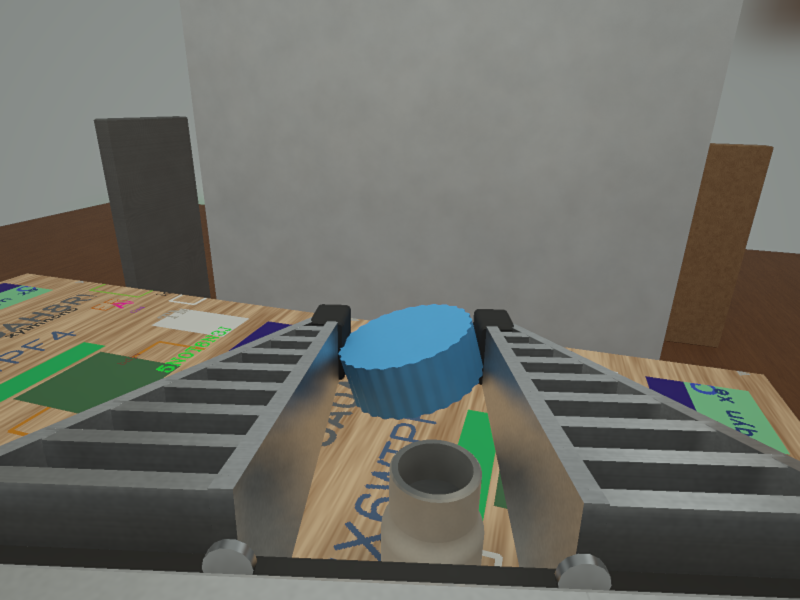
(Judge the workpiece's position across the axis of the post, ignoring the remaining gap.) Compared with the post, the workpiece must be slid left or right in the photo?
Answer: Right

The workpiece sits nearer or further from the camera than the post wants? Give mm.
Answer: Nearer, 3.0 mm.

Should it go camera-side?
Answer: No.

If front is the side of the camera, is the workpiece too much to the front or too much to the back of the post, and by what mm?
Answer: Too much to the front, 3.0 mm.

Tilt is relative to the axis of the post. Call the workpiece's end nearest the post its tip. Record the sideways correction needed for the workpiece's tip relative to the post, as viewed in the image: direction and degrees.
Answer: Left, 16.0°

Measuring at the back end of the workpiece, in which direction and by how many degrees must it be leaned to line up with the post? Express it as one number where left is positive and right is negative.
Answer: -16.0°
